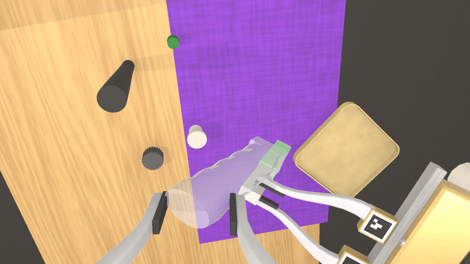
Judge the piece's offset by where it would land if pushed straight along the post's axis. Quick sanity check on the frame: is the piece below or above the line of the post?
Above

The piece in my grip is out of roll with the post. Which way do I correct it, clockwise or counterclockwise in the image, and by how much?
Clockwise, by 3.4°.

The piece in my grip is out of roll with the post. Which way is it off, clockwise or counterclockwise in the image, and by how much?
Counterclockwise, by 3.4°.

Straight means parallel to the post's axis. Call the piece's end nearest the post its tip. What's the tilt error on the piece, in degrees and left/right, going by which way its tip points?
11.9° right

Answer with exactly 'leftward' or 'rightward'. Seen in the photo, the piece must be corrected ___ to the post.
leftward

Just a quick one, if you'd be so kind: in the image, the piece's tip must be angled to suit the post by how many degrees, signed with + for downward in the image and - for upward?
+2.9°

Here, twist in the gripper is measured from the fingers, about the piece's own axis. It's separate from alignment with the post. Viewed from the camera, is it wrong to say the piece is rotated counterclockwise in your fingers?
Yes
